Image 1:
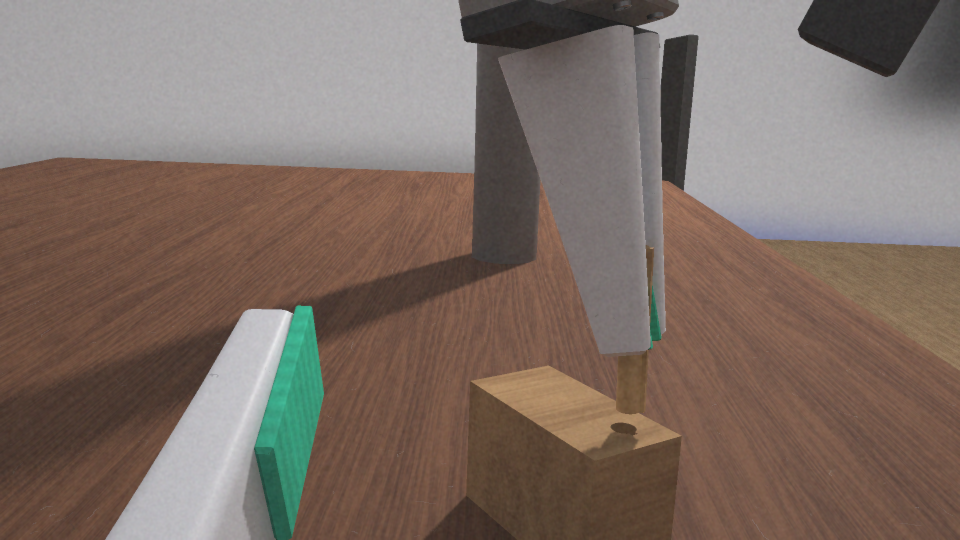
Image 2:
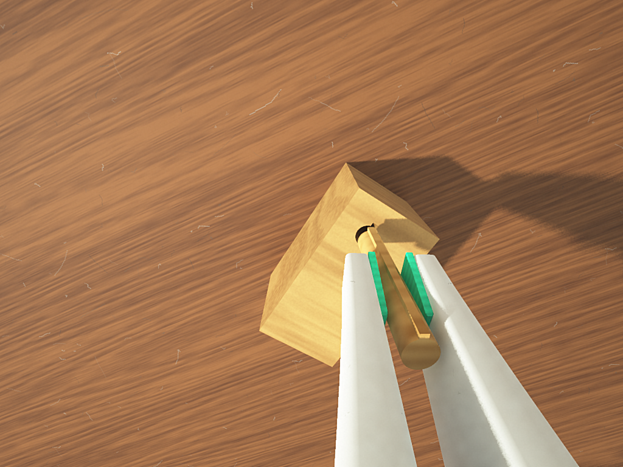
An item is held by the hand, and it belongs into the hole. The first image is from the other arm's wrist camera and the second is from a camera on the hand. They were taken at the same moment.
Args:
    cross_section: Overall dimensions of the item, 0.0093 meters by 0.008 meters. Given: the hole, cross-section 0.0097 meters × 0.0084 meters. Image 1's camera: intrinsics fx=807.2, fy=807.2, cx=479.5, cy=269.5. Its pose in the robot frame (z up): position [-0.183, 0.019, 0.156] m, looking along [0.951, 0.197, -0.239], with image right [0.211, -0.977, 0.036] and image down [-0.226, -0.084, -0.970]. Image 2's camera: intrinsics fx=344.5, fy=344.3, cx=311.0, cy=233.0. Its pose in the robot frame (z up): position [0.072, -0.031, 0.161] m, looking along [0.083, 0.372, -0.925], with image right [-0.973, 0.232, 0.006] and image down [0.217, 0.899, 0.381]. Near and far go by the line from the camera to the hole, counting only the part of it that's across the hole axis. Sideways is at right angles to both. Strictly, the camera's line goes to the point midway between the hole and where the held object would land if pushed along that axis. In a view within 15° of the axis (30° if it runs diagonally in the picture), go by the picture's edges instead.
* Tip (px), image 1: [628, 408]
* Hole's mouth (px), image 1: [623, 428]
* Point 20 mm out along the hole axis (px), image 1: [628, 369]
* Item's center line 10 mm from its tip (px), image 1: [629, 379]
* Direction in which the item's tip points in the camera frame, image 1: [0.00, 0.97, 0.26]
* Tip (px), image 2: [369, 241]
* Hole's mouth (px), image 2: [366, 236]
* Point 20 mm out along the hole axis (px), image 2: [376, 261]
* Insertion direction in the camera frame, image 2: [-0.01, -0.38, 0.92]
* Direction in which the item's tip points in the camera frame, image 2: [-0.04, -0.40, 0.91]
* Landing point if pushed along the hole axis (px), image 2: [366, 233]
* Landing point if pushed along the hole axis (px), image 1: [626, 428]

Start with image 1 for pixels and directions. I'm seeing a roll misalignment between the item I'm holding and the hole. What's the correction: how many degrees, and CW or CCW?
31° CW

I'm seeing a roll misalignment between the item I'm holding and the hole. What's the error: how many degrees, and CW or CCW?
31° CCW

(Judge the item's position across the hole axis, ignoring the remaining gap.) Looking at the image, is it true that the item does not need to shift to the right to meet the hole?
Yes

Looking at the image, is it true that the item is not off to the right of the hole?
No

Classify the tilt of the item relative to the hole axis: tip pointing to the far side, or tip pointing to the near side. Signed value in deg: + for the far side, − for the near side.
2

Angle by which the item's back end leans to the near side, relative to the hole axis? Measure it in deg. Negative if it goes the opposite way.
2
